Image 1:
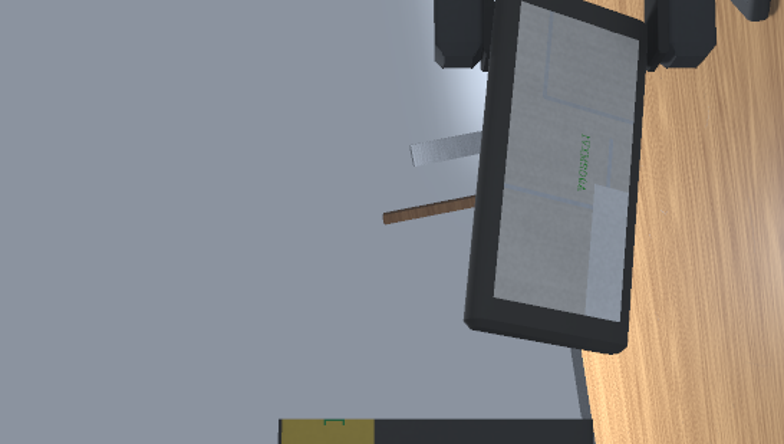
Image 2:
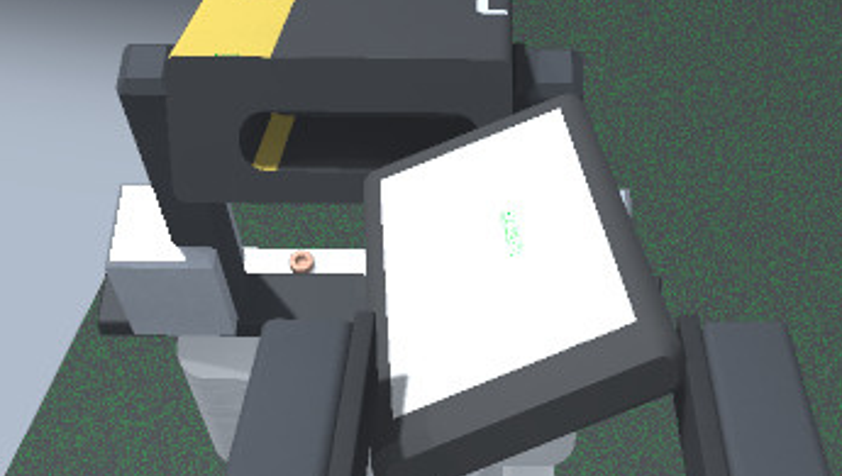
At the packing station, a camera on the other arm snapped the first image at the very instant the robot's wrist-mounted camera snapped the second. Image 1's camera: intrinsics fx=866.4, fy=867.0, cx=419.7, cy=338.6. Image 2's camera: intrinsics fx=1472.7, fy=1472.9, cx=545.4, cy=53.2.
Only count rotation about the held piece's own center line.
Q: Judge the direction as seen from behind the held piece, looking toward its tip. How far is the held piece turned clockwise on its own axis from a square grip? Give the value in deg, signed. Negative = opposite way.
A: -22.0
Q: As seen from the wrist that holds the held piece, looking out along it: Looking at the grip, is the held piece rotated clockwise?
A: no
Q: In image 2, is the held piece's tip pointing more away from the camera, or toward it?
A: away
